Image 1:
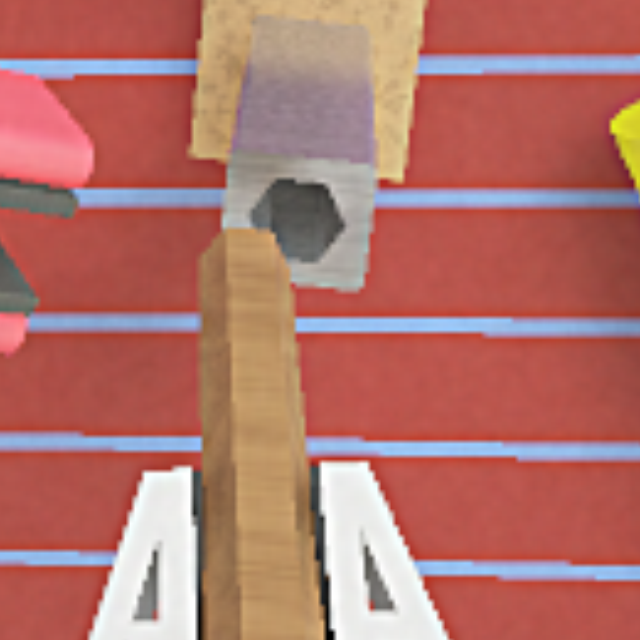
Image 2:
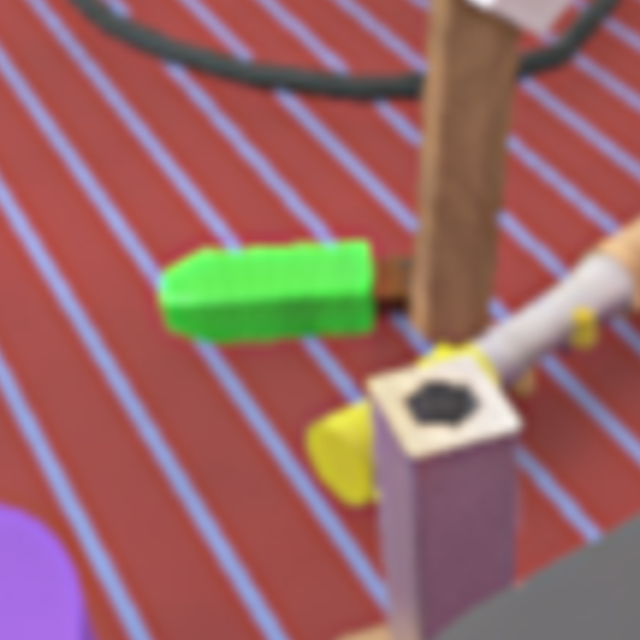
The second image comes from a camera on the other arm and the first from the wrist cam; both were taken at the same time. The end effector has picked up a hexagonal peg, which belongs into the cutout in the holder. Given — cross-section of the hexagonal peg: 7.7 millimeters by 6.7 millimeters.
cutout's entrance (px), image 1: (296, 220)
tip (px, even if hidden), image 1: (243, 260)
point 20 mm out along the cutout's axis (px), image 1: (290, 314)
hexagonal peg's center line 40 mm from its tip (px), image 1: (262, 590)
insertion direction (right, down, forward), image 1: [0.11, -0.25, 0.96]
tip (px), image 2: (449, 333)
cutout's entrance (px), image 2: (442, 403)
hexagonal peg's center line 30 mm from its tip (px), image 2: (476, 6)
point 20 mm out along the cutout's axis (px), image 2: (436, 234)
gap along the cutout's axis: 11.7 mm
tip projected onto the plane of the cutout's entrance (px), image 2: (452, 428)
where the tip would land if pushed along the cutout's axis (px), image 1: (250, 209)

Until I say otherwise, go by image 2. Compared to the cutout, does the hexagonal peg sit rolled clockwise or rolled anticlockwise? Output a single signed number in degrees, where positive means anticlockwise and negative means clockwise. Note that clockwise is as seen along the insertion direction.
-1.2

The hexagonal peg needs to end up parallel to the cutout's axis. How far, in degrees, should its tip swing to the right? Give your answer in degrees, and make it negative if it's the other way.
5.8

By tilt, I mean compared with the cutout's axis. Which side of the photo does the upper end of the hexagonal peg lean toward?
The right.

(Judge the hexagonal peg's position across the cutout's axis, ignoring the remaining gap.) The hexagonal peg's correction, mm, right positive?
-0.9 mm

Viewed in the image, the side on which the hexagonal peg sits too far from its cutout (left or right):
Right

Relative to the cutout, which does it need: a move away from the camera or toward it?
away

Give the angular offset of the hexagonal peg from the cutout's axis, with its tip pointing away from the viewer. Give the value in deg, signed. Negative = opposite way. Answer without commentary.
-8.0

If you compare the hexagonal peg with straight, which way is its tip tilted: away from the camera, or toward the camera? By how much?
Toward the camera, 8.0 degrees
